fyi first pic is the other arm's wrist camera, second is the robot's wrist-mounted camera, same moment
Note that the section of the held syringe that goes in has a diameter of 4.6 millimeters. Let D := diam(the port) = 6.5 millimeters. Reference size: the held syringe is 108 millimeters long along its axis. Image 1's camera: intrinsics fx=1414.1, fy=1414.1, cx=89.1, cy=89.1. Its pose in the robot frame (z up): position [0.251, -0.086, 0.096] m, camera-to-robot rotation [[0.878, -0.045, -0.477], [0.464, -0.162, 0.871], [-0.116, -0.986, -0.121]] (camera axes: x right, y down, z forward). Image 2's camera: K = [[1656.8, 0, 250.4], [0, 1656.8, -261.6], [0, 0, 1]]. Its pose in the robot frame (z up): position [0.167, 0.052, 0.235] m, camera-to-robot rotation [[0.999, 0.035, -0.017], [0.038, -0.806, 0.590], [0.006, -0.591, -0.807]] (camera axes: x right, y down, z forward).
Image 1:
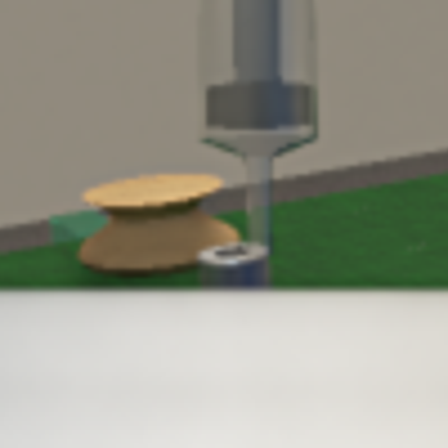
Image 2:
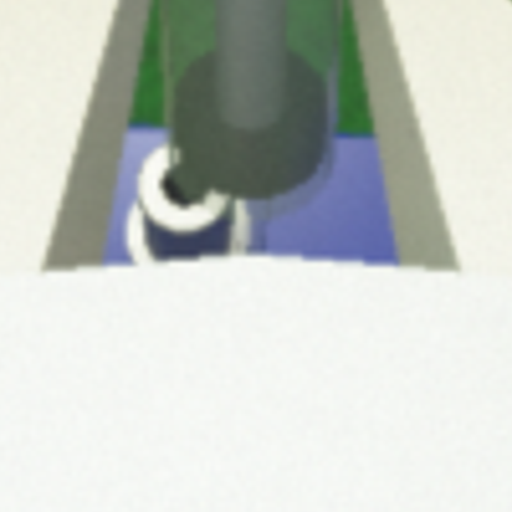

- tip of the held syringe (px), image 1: [261, 255]
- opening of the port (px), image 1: [232, 252]
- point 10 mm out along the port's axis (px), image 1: [226, 194]
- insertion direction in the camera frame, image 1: [0.12, 0.99, 0.12]
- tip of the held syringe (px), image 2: [250, 247]
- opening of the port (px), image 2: [185, 183]
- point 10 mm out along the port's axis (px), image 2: [183, 152]
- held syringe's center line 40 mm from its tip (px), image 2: [250, 23]
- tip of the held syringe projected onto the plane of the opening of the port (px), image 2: [250, 252]
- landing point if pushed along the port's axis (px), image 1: [262, 266]

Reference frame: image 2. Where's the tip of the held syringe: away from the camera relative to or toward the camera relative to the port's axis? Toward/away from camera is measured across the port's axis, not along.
toward

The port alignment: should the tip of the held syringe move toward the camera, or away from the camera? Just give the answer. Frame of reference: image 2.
away

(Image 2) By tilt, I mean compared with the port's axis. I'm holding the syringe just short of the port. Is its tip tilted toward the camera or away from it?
Toward the camera.

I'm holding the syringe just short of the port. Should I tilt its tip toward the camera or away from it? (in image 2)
Away from the camera.

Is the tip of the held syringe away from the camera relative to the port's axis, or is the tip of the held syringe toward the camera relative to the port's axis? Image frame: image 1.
toward

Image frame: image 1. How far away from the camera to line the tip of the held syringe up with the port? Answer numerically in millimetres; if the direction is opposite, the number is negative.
10.9

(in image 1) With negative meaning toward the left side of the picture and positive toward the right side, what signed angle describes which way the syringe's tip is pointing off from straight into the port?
-5°

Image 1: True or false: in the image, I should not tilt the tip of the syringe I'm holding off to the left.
True
